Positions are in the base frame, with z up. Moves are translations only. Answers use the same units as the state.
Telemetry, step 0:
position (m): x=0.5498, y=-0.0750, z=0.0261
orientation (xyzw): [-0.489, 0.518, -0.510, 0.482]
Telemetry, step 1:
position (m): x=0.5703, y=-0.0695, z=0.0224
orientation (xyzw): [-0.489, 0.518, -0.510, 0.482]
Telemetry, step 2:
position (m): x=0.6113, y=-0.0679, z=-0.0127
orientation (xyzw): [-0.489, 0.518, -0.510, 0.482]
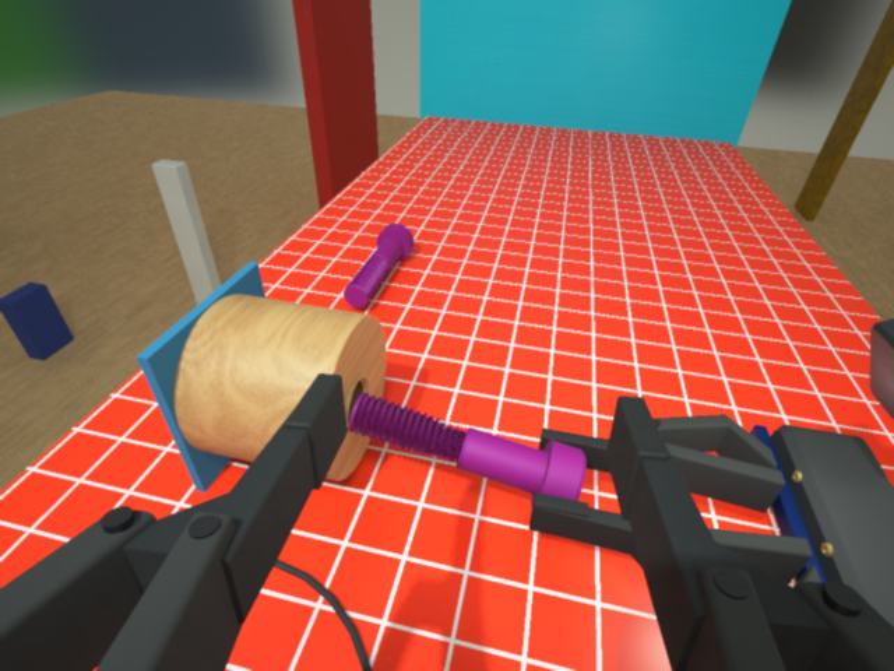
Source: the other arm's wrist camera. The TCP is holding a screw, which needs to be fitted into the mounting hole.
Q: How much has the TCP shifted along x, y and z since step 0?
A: x=0.0615, y=0.0071, z=-0.0388
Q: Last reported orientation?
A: [-0.489, 0.518, -0.510, 0.482]
